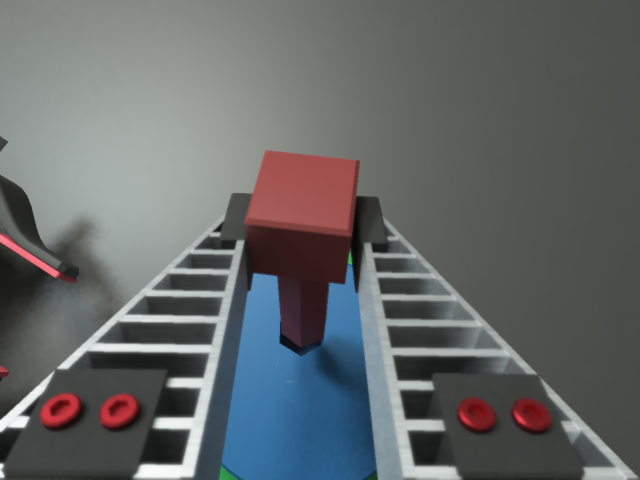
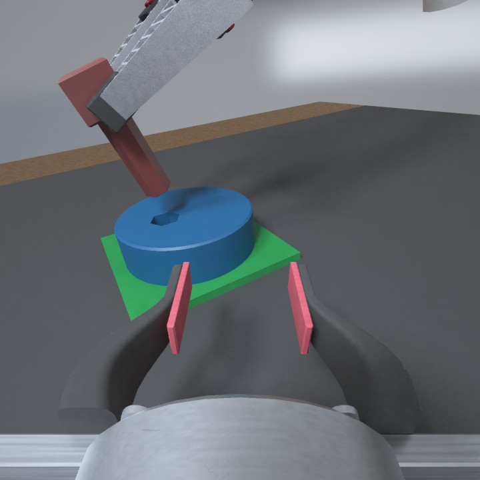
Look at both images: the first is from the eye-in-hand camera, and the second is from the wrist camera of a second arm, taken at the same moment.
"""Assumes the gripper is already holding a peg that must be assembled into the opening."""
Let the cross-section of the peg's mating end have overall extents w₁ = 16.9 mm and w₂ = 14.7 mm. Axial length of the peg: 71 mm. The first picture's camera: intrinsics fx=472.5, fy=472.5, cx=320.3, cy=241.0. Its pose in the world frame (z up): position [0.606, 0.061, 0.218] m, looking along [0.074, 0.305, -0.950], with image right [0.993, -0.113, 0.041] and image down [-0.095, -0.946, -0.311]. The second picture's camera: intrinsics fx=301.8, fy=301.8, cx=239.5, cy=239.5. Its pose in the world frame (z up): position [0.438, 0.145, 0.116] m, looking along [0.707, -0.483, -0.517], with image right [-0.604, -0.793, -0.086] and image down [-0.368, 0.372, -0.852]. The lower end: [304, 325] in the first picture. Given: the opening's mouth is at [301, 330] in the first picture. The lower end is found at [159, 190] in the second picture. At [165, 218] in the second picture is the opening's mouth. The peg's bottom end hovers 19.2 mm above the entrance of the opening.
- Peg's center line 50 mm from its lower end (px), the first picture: [305, 241]
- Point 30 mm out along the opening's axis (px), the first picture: [302, 318]
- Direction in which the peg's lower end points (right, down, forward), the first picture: [-0.03, 0.59, 0.80]
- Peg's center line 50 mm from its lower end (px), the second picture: [108, 111]
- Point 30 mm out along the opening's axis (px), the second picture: [154, 173]
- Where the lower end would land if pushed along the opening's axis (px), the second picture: [165, 217]
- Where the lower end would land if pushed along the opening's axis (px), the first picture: [304, 332]
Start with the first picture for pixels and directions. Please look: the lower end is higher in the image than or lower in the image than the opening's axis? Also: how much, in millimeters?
Lower, 0.8 mm
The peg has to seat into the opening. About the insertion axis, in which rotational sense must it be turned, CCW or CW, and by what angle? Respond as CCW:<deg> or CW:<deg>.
CCW:7
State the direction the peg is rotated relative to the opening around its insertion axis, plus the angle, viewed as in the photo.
clockwise, 7°
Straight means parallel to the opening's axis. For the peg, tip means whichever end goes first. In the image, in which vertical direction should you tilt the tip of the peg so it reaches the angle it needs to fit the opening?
Up
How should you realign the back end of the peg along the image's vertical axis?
Tilt it down
